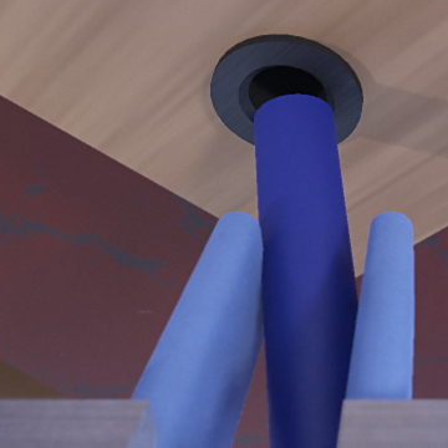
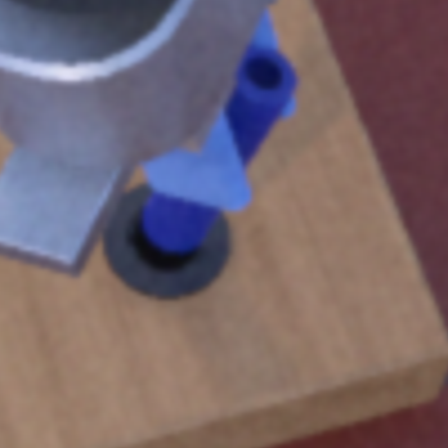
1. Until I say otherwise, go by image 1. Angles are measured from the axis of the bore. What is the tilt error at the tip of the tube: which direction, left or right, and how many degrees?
Left, 13°
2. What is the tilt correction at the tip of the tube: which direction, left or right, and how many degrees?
Right, 13°
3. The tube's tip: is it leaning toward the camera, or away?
toward
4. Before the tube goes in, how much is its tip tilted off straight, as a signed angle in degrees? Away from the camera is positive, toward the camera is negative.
-7°
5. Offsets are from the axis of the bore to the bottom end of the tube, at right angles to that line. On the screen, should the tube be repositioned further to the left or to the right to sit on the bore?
It should be repositioned further to the left.
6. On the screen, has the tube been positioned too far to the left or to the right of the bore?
It has been positioned too far to the right.
